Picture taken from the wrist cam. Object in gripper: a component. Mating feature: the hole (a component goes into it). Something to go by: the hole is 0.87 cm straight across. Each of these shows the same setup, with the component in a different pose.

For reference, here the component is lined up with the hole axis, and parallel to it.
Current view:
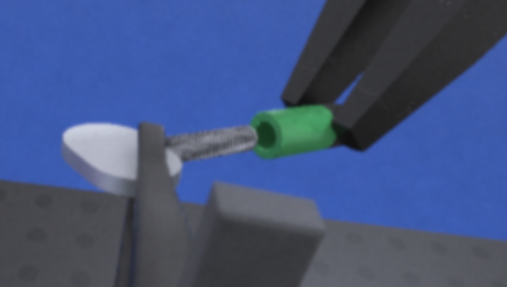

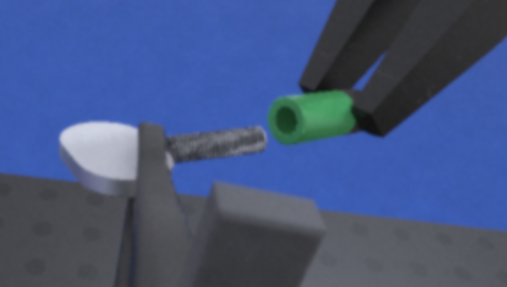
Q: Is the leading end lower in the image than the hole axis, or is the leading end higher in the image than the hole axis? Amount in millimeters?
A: 4 mm lower
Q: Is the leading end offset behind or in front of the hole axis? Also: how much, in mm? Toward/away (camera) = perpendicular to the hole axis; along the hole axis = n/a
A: 0 mm

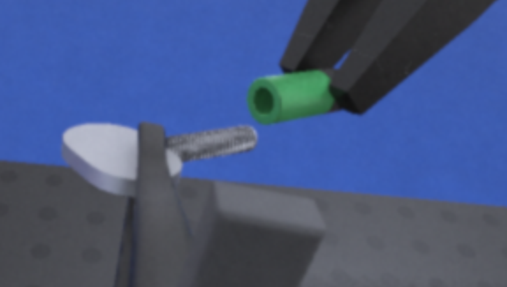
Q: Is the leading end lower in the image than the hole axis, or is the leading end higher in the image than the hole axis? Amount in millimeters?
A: 10 mm lower
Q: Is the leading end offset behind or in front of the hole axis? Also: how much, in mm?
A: 1 mm in front
